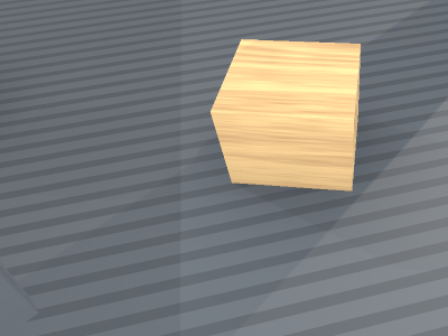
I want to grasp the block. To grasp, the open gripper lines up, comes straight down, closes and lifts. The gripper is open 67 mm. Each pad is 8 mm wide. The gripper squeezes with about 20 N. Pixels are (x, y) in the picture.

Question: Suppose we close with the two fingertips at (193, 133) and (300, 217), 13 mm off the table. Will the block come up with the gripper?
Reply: No
